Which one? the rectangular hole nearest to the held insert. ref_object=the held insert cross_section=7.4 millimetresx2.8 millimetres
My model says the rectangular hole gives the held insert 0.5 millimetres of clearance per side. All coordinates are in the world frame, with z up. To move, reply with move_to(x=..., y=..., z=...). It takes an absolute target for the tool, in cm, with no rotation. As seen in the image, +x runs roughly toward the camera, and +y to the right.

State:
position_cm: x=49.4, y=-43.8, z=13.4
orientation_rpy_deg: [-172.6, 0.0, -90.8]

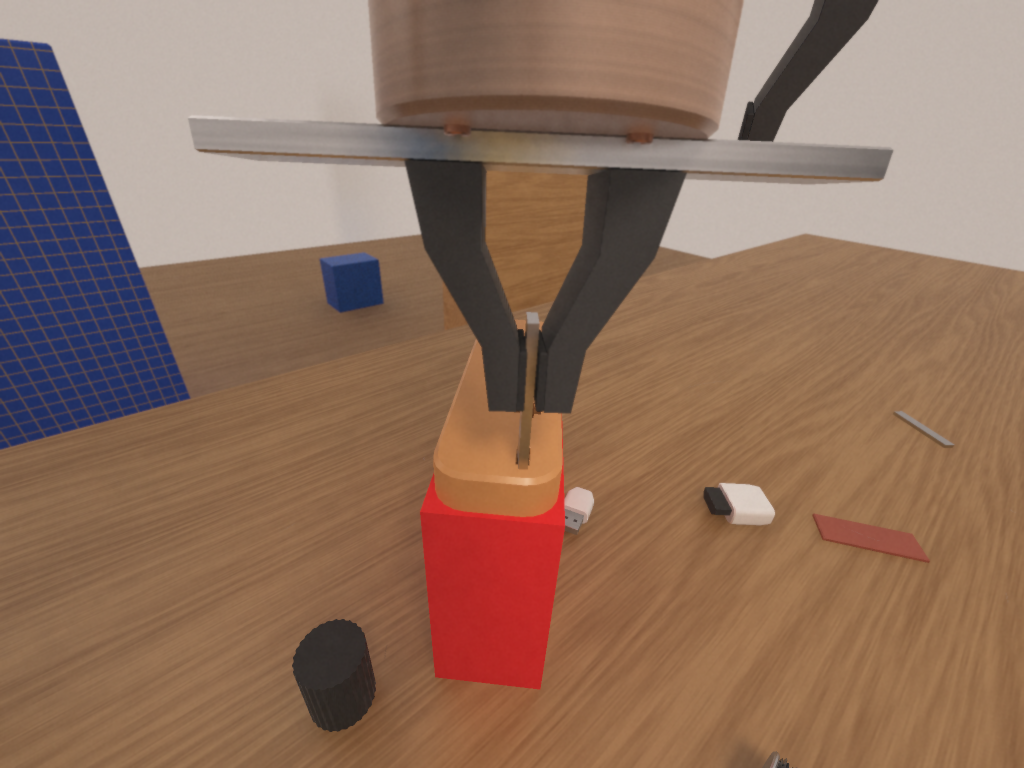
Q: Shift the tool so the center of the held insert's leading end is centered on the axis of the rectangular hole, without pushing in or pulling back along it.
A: move_to(x=49.1, y=-43.8, z=13.4)
